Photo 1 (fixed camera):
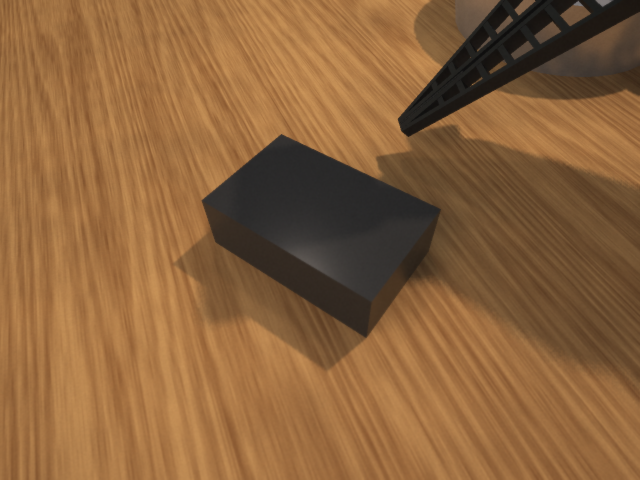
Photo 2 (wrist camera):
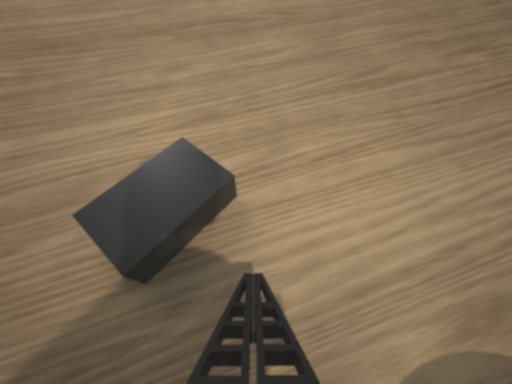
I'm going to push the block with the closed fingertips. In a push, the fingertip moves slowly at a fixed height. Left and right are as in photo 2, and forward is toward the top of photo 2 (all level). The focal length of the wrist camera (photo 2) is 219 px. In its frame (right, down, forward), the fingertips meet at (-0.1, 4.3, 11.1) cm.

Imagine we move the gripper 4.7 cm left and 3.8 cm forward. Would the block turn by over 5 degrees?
No

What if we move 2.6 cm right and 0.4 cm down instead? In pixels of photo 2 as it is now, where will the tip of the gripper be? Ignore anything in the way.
(302, 279)
